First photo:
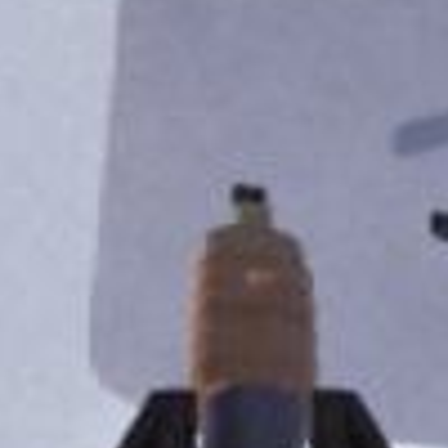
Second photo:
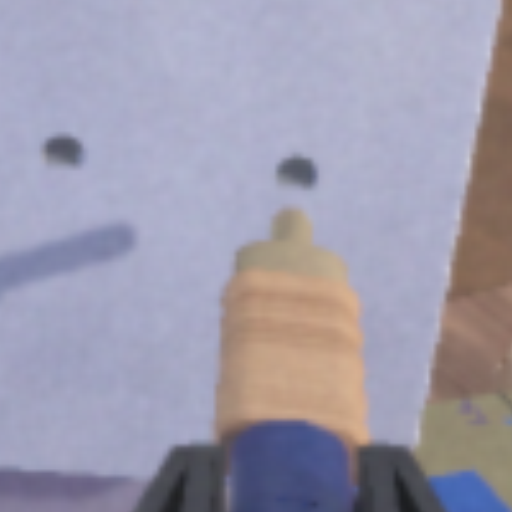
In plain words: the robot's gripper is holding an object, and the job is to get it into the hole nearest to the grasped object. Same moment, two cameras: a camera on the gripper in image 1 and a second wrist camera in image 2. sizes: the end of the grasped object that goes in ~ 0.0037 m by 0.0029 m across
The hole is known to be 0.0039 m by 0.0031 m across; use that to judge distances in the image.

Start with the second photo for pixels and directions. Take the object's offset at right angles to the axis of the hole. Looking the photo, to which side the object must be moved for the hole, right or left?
Right

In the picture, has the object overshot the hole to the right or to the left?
It has overshot to the left.

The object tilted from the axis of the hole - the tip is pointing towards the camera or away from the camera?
away

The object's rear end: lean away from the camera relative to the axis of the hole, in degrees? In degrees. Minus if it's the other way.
-10

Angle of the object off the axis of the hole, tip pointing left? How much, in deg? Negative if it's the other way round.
-2

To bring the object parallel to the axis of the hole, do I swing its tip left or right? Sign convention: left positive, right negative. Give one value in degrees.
2

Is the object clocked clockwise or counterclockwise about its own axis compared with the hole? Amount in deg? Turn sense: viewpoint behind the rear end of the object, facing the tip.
Can't tell exactly from this view: probably between 27 degrees clockwise and 4 degrees counterclockwise. I'd look again from closer, or from another side.
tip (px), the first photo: (253, 212)
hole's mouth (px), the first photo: (249, 196)
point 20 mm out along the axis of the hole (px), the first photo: (237, 233)
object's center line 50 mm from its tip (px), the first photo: (253, 435)
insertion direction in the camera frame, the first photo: [0.03, -0.32, 0.95]
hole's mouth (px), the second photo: (296, 176)
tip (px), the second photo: (290, 226)
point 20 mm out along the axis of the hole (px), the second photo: (309, 288)
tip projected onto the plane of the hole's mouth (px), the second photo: (285, 177)
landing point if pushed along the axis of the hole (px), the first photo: (258, 195)

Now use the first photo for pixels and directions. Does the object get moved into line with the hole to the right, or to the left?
left

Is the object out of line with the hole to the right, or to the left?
right
